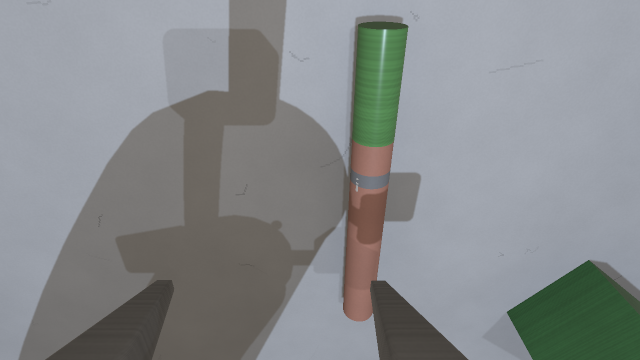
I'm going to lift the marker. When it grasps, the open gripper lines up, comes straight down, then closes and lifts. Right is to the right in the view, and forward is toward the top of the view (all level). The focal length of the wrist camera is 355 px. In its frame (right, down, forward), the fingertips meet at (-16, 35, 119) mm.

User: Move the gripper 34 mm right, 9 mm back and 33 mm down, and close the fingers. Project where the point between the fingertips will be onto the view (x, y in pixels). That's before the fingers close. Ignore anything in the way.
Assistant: (359, 238)

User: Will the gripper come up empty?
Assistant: Yes

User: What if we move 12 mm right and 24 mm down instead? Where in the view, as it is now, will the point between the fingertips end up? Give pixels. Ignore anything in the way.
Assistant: (307, 236)

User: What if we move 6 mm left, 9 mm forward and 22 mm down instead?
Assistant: (259, 222)

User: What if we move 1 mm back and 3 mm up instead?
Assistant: (272, 295)
